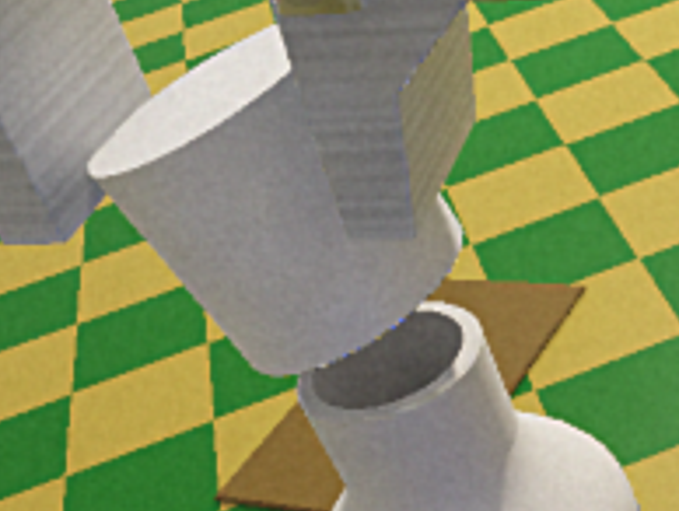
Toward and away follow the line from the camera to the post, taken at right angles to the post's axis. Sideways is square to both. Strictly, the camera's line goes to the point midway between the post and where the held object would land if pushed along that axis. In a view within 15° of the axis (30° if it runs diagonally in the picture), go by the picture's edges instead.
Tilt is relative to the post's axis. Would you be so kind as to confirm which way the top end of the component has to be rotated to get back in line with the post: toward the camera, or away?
Toward
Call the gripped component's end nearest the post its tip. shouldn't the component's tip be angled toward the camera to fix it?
no
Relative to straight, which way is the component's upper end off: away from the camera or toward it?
Its upper end is off away from the camera.
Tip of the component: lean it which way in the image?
Left
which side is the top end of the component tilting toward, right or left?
left
